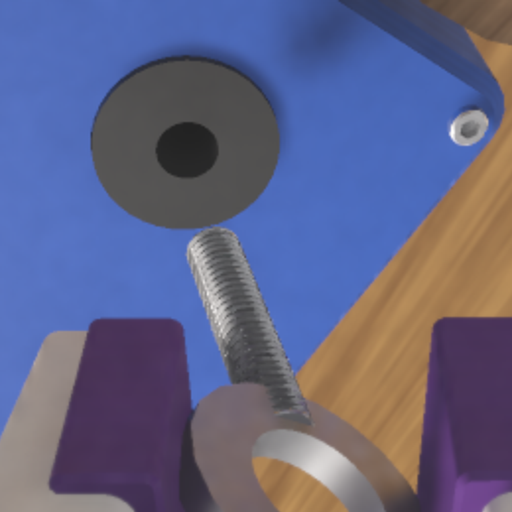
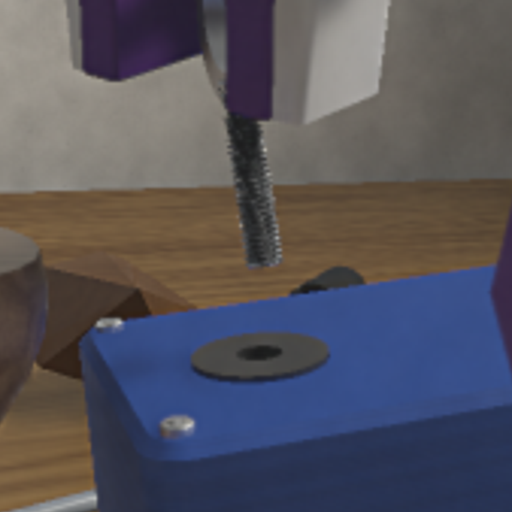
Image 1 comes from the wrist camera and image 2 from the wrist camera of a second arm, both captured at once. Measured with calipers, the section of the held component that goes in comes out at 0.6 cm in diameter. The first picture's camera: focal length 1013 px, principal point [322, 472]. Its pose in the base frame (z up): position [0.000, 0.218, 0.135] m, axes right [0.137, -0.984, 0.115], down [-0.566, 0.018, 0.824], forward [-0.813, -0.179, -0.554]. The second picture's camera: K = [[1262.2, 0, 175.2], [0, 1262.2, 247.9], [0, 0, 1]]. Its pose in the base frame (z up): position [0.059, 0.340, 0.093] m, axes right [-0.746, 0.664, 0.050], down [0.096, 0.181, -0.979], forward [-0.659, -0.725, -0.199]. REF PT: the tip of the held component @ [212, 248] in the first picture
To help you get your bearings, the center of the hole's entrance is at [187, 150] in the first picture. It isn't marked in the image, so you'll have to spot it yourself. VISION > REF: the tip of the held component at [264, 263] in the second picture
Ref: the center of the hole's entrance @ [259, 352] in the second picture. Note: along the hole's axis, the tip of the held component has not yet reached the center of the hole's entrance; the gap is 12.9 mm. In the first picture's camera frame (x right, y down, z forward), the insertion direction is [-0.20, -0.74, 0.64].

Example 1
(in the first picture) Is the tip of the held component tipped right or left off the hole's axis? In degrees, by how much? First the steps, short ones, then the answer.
Tip at [212, 248]
30 mm back along its center line: [289, 449]
If it were straight, that would be at [256, 454]
The difference has a component of 32.9 px right
At about 11.35 px/mm, that's 32.9 / 11.35 = 2.9 mm
Its tail end leans asin(2.9 / 30) = 6° that way, so its tip points left
So: 6 deg left

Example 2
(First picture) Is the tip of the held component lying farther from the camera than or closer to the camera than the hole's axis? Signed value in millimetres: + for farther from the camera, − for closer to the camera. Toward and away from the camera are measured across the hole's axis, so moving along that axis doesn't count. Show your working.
The first picture: tip at [212, 248], hole at [187, 150]
The second picture: tip at [264, 263], hole at [259, 352]
Let g be the gap along the axis, d the offset away from the first picture's camera, and s the offset to the right in the first picture
s ≈ 0.5 mm
In the first picture it looks 10.2 mm out along the axis: 0.53 g + 0.85 d = 10.2
In the second picture it looks 13.4 mm out along the axis: 0.95 g + 0.26 d + 0.18 s = 13.4
Solving: g = 12.9 mm, d = 3.9 mm
So: +3.9
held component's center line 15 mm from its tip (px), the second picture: [249, 166]
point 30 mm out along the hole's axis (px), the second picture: [244, 157]
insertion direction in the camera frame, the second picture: [0.09, 0.97, 0.23]
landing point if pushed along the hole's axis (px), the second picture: [270, 344]
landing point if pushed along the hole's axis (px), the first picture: [198, 180]

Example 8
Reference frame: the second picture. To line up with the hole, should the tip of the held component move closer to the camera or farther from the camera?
closer

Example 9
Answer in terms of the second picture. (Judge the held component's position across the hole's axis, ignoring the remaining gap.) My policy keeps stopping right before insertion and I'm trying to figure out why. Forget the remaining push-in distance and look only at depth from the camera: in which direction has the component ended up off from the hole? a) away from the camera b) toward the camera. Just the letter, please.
a
